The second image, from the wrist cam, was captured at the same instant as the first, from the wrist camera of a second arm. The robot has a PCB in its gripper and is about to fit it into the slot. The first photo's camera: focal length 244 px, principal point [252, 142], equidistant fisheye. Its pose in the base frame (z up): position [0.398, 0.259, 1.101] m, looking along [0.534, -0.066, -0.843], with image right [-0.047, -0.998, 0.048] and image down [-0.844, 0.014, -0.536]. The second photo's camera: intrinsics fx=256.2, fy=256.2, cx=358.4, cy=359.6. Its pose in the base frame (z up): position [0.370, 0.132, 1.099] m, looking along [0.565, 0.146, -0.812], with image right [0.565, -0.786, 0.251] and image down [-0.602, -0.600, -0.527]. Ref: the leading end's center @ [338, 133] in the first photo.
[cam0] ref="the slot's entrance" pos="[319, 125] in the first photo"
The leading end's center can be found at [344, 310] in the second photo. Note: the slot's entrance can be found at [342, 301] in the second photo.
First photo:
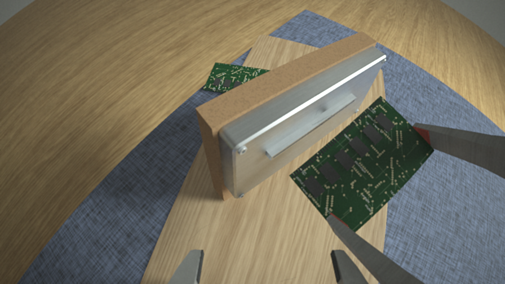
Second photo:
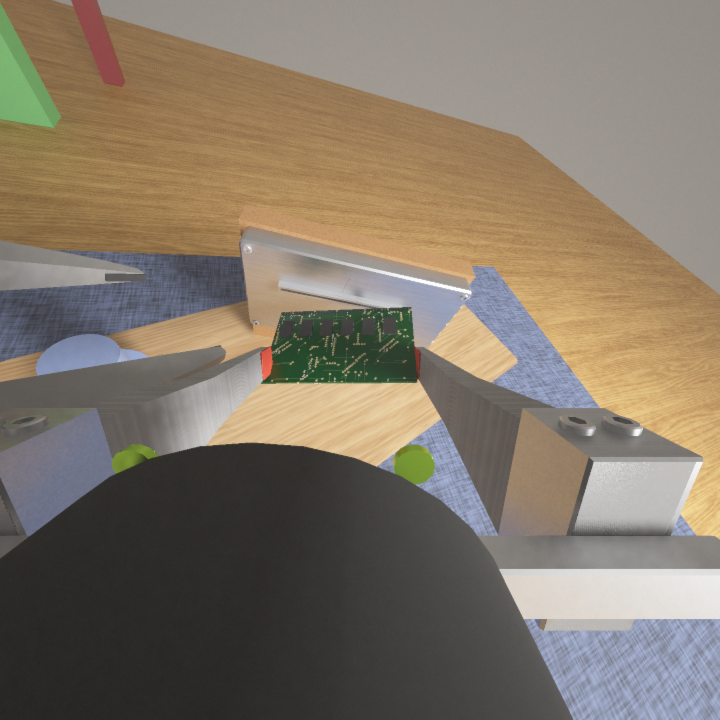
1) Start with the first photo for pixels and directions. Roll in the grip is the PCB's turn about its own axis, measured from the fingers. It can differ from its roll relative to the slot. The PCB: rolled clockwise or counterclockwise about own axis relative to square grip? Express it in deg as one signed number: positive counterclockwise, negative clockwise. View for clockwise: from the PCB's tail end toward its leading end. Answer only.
6.3
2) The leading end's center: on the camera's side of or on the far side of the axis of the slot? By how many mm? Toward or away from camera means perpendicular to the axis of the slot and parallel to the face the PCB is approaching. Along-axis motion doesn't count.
camera's side, 5.8 mm
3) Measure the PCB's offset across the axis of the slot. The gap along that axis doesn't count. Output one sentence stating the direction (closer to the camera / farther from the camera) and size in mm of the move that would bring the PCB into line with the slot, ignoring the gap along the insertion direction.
Move it 5.8 mm farther from the camera.
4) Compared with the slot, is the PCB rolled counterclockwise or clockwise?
counterclockwise
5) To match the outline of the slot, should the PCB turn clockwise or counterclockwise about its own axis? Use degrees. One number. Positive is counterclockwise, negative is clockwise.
-20.9
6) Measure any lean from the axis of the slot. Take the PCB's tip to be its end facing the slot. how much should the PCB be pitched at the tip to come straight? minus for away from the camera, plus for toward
+1.6°
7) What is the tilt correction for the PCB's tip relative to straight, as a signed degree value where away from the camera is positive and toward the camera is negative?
-1.6°
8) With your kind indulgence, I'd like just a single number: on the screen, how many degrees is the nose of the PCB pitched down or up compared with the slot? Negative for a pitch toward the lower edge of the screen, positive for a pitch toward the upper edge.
+1.9°
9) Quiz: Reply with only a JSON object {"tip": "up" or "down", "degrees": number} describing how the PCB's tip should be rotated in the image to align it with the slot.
{"tip": "down", "degrees": 1.9}
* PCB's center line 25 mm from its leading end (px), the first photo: [362, 158]
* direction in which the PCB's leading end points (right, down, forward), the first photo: [-0.58, -0.70, 0.42]
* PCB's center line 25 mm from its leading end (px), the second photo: [341, 337]
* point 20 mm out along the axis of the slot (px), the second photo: [341, 321]
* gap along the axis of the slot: 16.1 mm
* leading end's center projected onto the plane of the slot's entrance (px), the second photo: [345, 294]
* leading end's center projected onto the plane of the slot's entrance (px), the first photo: [323, 118]
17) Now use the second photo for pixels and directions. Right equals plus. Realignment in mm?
-1.7 mm
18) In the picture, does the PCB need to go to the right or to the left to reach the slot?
It needs to go to the left.
